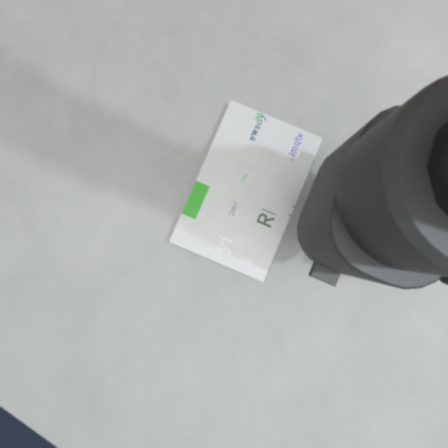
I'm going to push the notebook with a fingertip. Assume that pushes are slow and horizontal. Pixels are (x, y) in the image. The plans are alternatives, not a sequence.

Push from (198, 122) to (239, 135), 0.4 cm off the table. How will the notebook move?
It slides, and turns clockwise by about 15° (seen from above).

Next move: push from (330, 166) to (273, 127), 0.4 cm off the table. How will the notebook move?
It slides, and turns counterclockwise by about 30° (seen from above).

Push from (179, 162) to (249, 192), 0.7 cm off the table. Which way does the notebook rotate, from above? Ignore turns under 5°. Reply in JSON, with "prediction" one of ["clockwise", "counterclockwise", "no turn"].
{"prediction": "no turn"}

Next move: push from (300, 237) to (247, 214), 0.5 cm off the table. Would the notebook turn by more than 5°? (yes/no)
yes

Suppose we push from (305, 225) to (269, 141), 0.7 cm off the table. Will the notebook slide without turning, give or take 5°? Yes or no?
No

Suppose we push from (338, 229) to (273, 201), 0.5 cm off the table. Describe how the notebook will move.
It slides along with almost no turn.

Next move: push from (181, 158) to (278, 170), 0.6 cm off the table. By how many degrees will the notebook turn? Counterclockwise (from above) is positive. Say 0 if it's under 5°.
-34

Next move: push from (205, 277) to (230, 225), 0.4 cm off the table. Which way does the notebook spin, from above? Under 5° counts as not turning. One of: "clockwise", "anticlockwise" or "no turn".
no turn

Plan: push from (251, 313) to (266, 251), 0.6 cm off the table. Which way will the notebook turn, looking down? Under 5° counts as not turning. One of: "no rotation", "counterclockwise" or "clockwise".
counterclockwise

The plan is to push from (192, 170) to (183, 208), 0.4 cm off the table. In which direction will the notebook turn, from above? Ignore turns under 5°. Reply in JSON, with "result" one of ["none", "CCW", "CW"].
{"result": "none"}

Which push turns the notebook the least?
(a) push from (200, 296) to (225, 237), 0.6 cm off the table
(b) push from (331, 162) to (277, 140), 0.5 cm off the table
(a)

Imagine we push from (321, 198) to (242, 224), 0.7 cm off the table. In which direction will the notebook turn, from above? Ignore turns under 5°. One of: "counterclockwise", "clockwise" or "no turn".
clockwise
